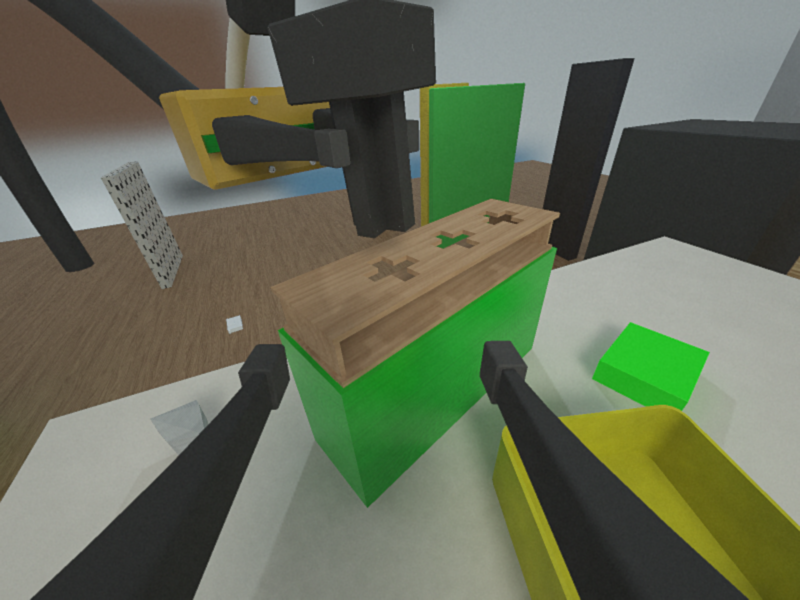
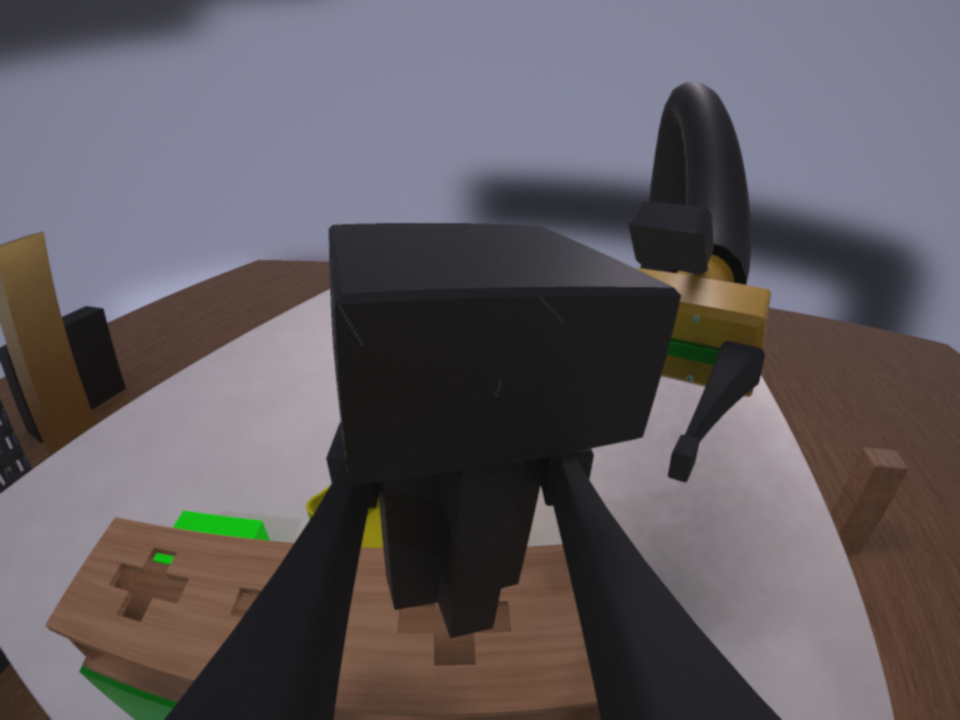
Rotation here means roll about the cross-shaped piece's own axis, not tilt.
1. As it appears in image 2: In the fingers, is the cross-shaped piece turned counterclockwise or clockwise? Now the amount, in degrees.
Counterclockwise, 16.2°
